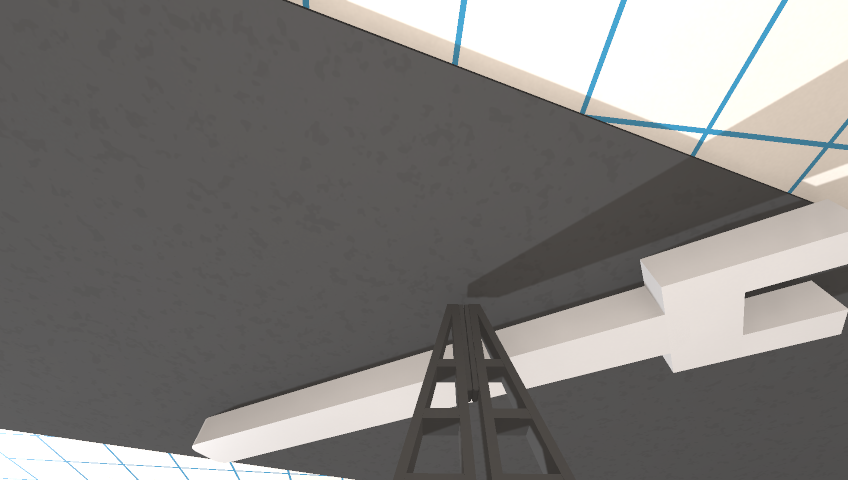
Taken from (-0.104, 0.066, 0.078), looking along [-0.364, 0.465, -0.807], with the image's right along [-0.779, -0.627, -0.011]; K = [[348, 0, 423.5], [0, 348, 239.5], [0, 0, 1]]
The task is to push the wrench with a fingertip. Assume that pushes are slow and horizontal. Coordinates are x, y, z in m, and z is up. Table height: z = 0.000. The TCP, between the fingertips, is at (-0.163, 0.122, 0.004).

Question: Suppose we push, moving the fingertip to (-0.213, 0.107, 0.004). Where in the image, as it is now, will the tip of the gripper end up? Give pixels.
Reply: (600, 350)

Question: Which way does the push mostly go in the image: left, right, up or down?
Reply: right

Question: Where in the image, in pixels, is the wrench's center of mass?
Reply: (472, 370)

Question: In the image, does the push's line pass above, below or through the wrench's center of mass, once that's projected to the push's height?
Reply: Above it

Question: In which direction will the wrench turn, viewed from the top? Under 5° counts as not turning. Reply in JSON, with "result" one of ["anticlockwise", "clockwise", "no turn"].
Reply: {"result": "clockwise"}
